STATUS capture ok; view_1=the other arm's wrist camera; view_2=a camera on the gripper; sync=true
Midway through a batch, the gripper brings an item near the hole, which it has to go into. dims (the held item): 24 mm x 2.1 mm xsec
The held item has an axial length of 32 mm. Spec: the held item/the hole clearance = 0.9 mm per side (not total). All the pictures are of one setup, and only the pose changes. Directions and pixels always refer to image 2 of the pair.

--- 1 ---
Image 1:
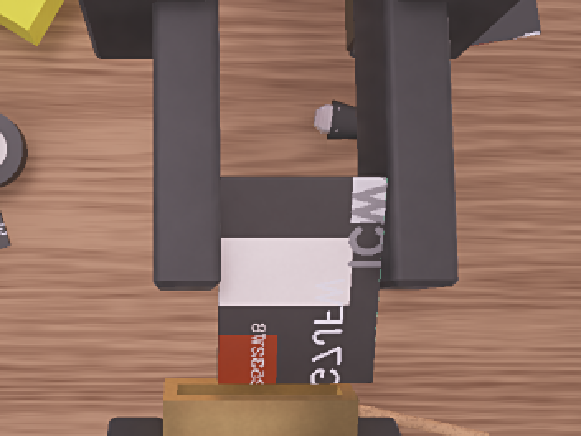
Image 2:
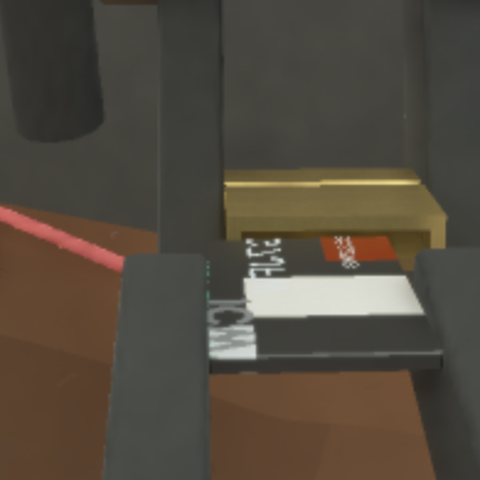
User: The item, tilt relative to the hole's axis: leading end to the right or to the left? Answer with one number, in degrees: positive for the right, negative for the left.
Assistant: 0
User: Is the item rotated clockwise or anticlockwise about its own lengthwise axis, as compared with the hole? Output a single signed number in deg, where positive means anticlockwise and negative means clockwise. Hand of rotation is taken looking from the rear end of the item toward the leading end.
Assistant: 1
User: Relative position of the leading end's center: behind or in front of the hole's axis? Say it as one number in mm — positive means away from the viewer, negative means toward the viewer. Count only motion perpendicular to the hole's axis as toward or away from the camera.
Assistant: -2.0
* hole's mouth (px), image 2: (336, 243)

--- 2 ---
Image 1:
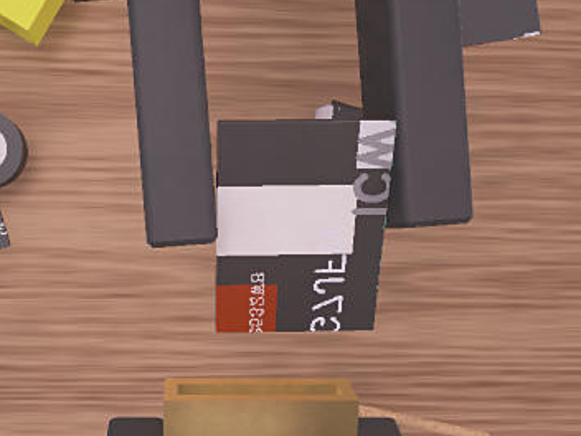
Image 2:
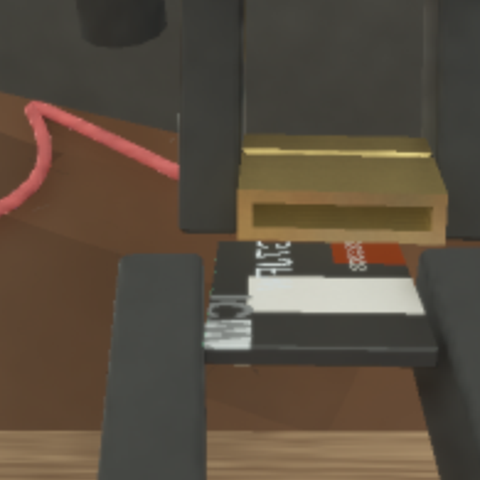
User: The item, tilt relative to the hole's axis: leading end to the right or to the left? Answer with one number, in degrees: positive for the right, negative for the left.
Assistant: -1
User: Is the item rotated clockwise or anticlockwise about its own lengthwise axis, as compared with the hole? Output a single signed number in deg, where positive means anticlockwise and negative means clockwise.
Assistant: 1
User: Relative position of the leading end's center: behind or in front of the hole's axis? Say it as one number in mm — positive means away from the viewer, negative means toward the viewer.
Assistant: -0.6
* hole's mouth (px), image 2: (341, 217)
